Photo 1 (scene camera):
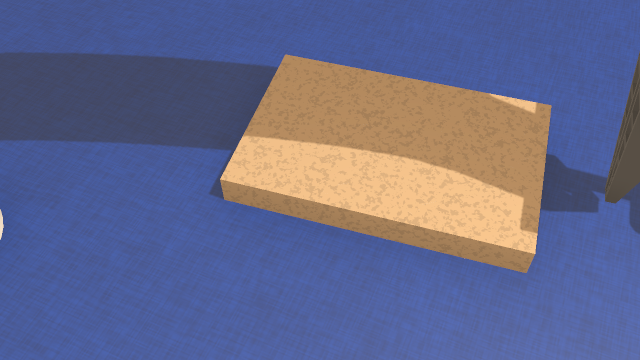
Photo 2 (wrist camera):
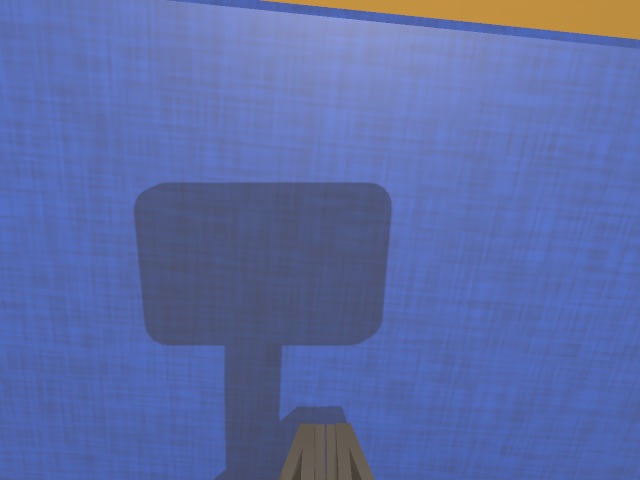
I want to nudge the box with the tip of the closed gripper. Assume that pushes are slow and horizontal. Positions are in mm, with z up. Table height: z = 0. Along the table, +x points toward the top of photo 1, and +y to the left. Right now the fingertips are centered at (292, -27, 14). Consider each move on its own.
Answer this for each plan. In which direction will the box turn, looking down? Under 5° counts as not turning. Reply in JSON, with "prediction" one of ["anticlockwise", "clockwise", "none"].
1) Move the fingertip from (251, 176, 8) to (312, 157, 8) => {"prediction": "clockwise"}
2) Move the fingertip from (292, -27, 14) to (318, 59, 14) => {"prediction": "none"}
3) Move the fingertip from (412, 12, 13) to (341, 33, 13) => {"prediction": "clockwise"}
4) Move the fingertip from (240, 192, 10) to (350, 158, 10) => {"prediction": "clockwise"}
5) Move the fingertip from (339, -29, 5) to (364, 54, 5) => {"prediction": "anticlockwise"}
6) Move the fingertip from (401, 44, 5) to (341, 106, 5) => {"prediction": "none"}
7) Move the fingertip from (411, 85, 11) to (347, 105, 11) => {"prediction": "none"}
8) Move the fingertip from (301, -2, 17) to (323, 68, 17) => {"prediction": "none"}
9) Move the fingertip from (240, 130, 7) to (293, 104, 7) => {"prediction": "anticlockwise"}
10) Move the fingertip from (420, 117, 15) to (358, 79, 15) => {"prediction": "clockwise"}
